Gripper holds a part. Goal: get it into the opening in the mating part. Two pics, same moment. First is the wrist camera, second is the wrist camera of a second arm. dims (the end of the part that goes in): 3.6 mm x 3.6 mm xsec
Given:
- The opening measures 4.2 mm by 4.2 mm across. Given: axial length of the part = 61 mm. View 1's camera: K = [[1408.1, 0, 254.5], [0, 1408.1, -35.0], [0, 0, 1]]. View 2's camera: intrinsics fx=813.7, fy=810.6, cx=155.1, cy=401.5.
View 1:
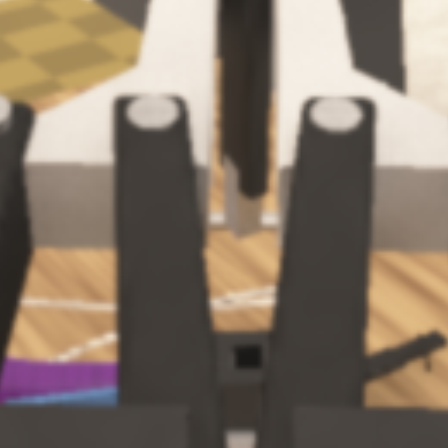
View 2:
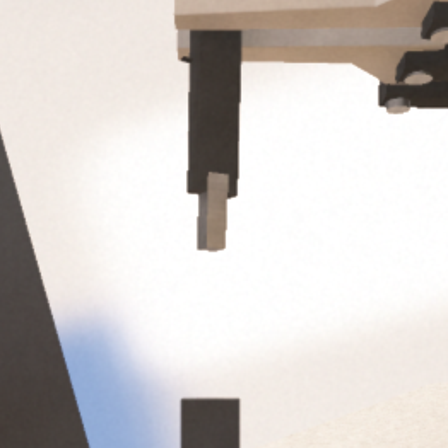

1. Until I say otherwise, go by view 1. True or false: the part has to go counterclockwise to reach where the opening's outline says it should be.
False.
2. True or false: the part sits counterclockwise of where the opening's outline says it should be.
True.
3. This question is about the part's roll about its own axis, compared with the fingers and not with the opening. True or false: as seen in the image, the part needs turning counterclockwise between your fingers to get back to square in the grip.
False
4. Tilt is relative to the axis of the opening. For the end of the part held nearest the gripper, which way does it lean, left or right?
right
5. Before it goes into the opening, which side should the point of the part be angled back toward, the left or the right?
It should be angled back toward the right.
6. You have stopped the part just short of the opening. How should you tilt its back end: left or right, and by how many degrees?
Left, 2°
